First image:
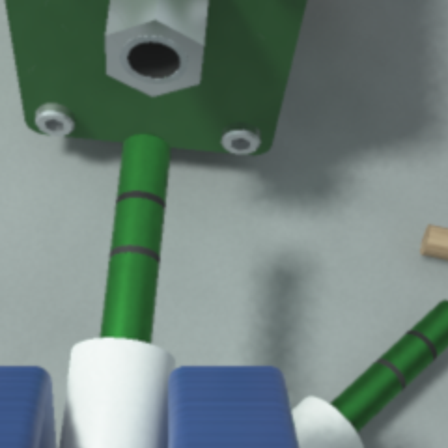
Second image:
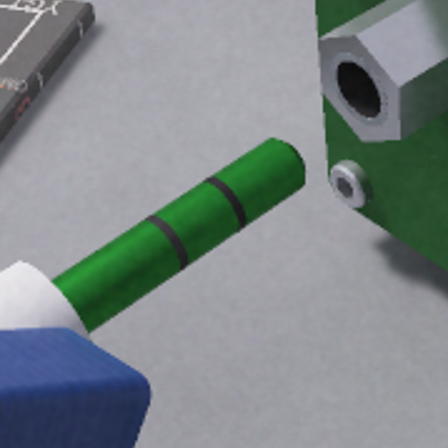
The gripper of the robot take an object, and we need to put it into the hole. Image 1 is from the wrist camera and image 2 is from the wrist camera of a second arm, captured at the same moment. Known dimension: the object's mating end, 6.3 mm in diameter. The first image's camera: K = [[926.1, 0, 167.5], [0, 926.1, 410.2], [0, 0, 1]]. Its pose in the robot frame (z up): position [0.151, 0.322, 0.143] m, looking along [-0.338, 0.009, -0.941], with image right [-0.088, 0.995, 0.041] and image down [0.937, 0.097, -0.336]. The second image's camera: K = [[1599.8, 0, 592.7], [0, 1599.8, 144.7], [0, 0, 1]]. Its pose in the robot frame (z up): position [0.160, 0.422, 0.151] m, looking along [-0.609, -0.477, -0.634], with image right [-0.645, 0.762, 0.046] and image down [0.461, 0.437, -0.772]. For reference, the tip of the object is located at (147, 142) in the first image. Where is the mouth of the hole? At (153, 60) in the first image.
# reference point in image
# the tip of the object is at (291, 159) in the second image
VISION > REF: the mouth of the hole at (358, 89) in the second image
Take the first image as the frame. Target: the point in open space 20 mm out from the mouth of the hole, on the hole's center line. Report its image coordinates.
(138, 191)
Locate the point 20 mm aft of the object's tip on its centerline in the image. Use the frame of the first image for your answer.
(132, 282)
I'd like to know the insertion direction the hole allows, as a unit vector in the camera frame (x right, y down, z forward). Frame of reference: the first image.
[0.09, -0.94, 0.34]
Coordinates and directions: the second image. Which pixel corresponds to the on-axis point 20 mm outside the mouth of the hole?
(213, 176)
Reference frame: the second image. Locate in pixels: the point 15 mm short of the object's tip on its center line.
(179, 234)
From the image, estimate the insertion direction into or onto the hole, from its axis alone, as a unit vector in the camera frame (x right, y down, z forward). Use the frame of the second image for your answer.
[0.65, -0.46, 0.61]
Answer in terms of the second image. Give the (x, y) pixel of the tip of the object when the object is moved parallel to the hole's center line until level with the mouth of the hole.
(361, 116)
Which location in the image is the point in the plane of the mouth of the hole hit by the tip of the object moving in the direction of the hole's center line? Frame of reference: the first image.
(154, 78)
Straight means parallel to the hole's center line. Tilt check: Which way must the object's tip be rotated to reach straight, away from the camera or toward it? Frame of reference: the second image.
The tip must be rotated 2.0° away from the camera.
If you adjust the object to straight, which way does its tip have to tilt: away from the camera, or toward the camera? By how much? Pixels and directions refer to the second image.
Away from the camera, 2.0 degrees
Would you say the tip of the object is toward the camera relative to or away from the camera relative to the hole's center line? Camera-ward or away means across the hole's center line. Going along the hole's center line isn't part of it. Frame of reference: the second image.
Away
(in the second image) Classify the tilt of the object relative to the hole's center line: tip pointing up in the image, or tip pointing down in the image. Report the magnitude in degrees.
2.0 deg up
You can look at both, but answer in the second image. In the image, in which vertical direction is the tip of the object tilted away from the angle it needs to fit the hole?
Up
